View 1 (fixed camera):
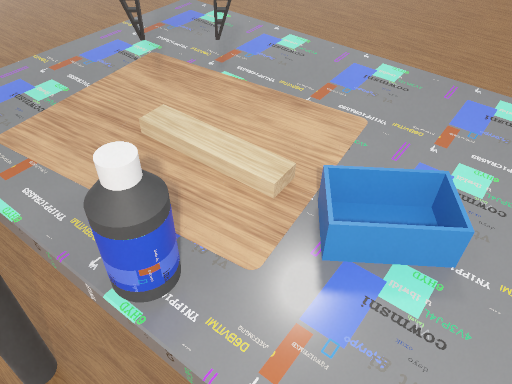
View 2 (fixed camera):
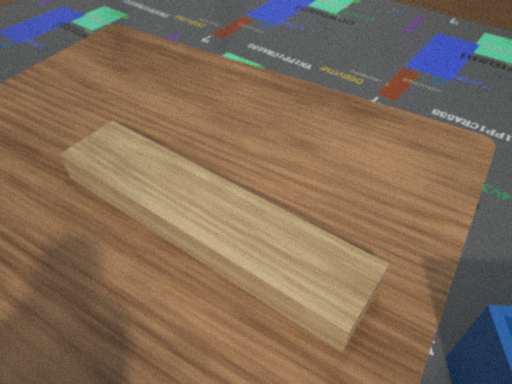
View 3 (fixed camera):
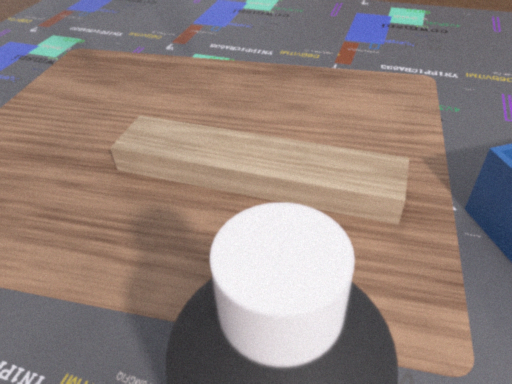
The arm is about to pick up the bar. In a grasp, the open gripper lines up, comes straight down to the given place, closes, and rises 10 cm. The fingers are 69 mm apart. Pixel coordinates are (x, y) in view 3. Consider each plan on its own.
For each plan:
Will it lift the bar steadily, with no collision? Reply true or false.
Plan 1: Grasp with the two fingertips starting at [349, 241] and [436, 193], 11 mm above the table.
false
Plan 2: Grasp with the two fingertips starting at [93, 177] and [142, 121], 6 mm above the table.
false
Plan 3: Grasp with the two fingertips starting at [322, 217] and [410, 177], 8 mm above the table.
false
